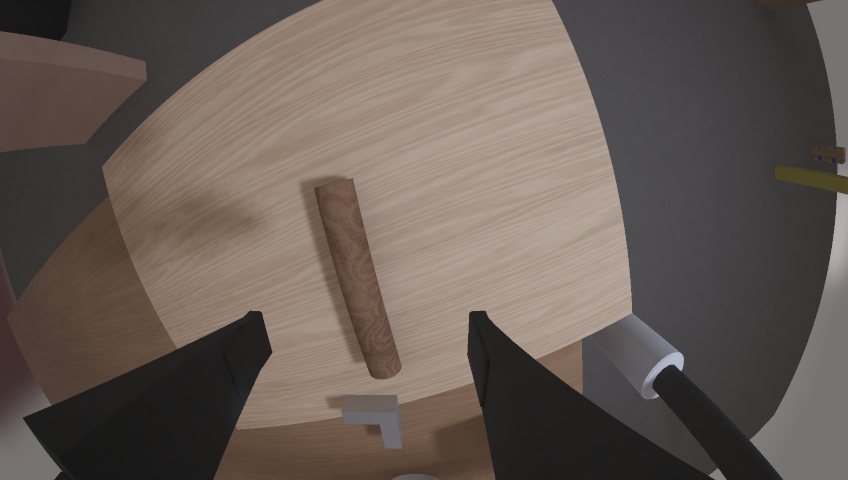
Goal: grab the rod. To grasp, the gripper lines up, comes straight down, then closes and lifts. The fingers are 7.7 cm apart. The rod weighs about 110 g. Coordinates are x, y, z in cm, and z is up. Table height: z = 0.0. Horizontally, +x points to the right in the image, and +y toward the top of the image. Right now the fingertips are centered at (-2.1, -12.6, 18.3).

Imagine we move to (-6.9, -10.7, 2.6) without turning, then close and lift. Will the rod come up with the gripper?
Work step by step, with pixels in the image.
Open fingertips: (295, 216) and (381, 212)
Their height above the table: 2.6 cm
Way in: clear.
The fingers overlap it by 0.9 cm from their tips.
They meet a corner or a slope.
That's too steep for friction to hold.
Answer: No.
